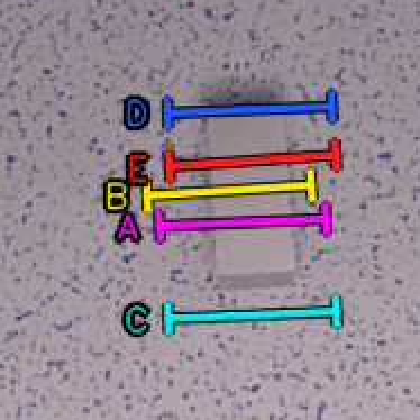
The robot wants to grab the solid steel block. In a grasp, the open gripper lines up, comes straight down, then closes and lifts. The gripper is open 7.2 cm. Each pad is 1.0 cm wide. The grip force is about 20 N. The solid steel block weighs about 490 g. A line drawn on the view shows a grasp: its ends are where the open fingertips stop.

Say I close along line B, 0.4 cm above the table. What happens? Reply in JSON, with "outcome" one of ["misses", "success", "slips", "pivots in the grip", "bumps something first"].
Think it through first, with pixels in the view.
Open fingertips: [147, 195] and [311, 185]
Way in: clear.
The fingers overlap it by 2.3 cm from their tips.
Width at the pads: 3.3 cm
Once gripped, the pads press on it head-on.
Weight: about 490 g
Center of mass: [250, 200], 0.8 cm horizontally from the middle of where it's gripped
The pads can hold that.
Answer: {"outcome": "success"}
